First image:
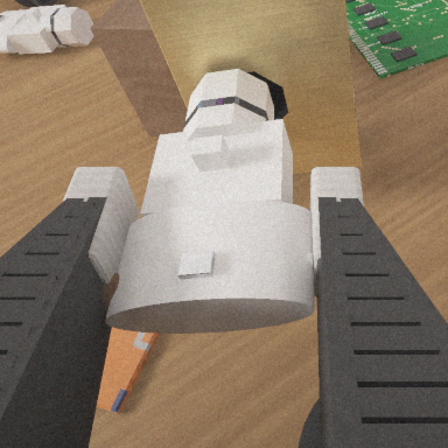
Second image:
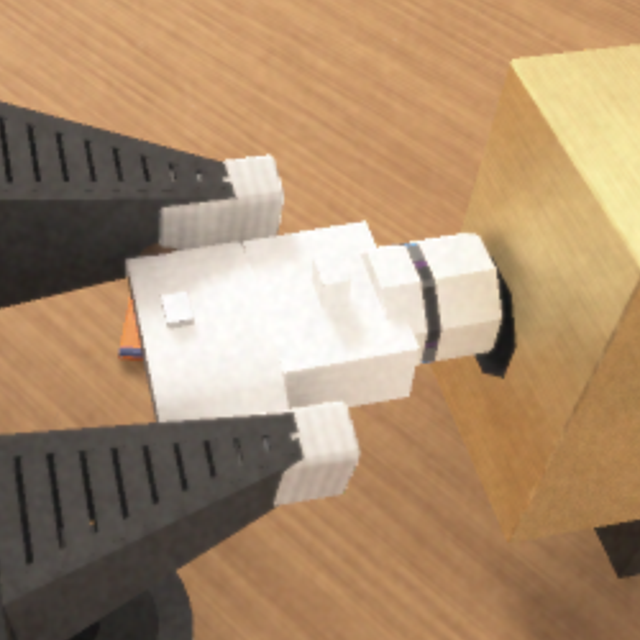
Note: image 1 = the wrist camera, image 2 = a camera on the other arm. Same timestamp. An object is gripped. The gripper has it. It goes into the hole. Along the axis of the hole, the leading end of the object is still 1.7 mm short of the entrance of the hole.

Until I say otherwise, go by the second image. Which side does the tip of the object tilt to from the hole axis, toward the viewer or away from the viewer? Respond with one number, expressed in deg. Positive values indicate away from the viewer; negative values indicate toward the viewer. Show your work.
If it were straight, the object would be seen about 67° from end-on
It's seen about 69° from end-on
Its back end leans 69 - 67 = 2° away from the viewer, so its tip points toward the viewer
Answer: -2
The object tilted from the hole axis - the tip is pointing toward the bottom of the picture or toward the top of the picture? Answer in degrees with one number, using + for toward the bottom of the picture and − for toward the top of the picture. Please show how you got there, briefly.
Tip at (477, 291)
50 mm back along its center line: (171, 344)
If it were straight, that would be at (171, 336)
The difference has a component of 7.0 px toward the bottom of the picture
At about 6.44 px/mm, that's 7.0 / 6.44 = 1.1 mm
Its back end leans asin(1.1 / 50) = 1° that way, so its tip points toward the top of the picture
Answer: -1
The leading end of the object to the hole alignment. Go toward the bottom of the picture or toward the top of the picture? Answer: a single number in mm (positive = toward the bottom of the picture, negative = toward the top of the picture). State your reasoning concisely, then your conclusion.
Tip at (477, 291), hole at (487, 316)
Gap along the axis ≈ 1.7 mm
Pushed straight in, it lands at (487, 290)
Its miss has a component of 26.1 px toward the top of the picture
Scale that way ≈ 6.18 px/mm
Offset = 26.1 / 6.18 = 4.2 mm
Answer: 4.2
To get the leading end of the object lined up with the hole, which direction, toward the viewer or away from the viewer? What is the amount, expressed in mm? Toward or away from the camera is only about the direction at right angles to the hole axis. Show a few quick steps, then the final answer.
The second image: tip at (477, 291), hole at (487, 316)
The first image: tip at (233, 99), hole at (247, 105)
Let g be the gap along the axis, d the offset away from the second image's camera, and s the offset downward in the second image
s ≈ -4.2 mm
In the second image it looks 0.9 mm out along the axis: 0.92 g + 0.4 d + 0.01 s = 0.9
In the first image it looks -1.1 mm out along the axis: 0.65 g + 0.71 d + 0.27 s = -1.1
Solving: g = 1.7 mm, d = -1.5 mm
Answer: 1.5 mm away
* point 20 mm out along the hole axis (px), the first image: (241, 163)
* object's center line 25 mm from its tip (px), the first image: (223, 180)
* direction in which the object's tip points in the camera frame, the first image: [0.00, -0.77, 0.64]
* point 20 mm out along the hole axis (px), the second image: (369, 334)
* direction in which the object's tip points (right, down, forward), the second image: [0.98, -0.17, 0.09]
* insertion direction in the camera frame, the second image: [0.98, -0.15, 0.14]
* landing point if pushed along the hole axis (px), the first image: (234, 94)
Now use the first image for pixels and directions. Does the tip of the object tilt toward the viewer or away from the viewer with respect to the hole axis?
toward
